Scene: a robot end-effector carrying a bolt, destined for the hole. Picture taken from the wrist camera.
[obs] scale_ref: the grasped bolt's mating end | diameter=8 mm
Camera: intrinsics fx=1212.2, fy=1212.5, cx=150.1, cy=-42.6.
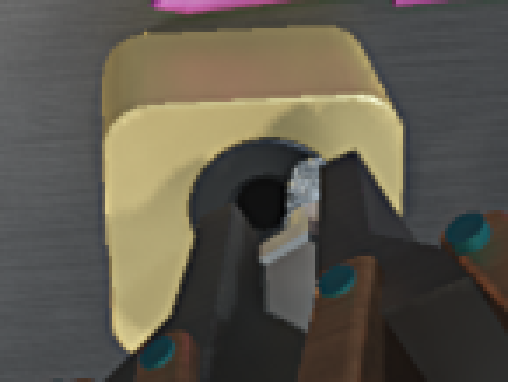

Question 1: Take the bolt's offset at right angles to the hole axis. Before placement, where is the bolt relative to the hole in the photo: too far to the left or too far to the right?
It's too far to the right.

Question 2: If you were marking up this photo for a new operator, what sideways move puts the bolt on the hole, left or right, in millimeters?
Left, 8.6 mm

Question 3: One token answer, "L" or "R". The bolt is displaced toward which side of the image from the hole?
R

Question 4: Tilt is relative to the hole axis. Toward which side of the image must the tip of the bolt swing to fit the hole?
Left

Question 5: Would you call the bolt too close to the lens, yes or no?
Yes

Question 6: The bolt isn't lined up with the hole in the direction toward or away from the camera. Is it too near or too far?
Too near

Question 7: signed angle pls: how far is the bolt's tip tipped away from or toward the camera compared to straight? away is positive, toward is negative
+10°
